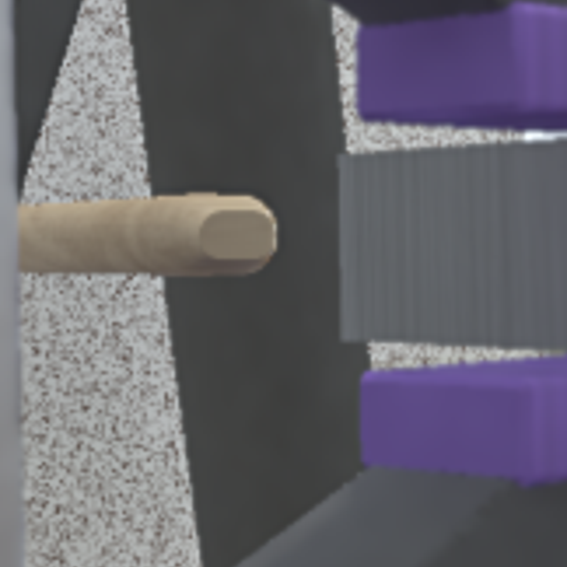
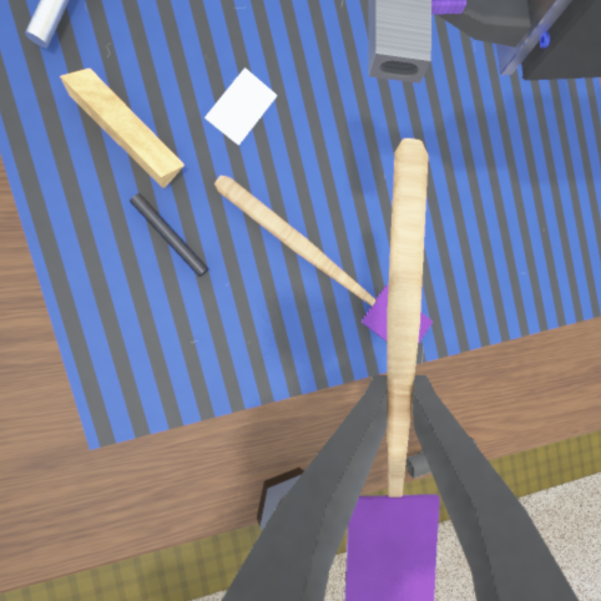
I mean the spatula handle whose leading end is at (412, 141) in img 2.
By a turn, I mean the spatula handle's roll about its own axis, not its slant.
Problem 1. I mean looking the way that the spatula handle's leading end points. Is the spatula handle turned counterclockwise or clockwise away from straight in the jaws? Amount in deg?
clockwise, 13.5°
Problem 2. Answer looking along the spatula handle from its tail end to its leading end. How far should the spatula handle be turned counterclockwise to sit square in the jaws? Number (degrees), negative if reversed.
13.5
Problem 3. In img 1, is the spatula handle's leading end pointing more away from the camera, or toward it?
toward
